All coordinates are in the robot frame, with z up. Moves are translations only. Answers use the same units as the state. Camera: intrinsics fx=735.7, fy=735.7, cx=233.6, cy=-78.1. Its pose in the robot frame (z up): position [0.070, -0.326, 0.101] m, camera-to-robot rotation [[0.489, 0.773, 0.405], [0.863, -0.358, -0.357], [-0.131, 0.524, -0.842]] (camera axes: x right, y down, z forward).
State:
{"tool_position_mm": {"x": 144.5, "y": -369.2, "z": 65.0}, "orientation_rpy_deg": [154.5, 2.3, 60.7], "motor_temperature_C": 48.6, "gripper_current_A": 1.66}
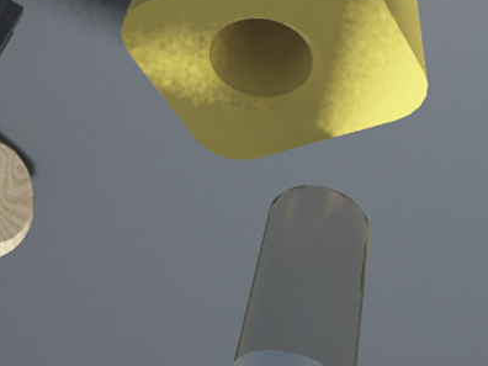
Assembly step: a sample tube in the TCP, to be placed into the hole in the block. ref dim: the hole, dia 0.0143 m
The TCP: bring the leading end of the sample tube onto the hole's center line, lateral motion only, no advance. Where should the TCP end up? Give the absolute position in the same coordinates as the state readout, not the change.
{"x": 124.8, "y": -368.9, "z": 65.0}
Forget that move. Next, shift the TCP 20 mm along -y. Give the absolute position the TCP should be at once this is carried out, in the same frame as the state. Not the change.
{"x": 144.5, "y": -389.2, "z": 65.0}
